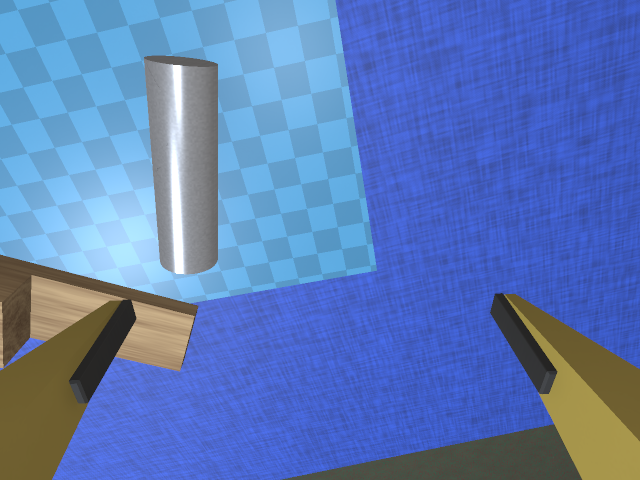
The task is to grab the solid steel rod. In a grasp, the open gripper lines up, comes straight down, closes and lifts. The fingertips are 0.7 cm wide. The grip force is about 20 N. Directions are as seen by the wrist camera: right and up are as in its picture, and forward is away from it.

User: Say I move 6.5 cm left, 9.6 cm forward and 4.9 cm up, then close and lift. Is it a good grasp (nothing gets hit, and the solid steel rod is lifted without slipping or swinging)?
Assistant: Yes

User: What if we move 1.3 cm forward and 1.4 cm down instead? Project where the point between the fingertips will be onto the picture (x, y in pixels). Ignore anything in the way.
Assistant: (315, 343)

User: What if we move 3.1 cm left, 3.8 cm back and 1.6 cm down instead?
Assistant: (140, 426)

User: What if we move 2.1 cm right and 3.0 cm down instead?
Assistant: (389, 413)

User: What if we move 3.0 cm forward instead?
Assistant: (315, 291)

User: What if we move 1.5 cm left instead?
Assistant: (260, 305)

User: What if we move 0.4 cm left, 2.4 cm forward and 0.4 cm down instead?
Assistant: (303, 305)

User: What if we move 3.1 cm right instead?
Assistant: (425, 305)
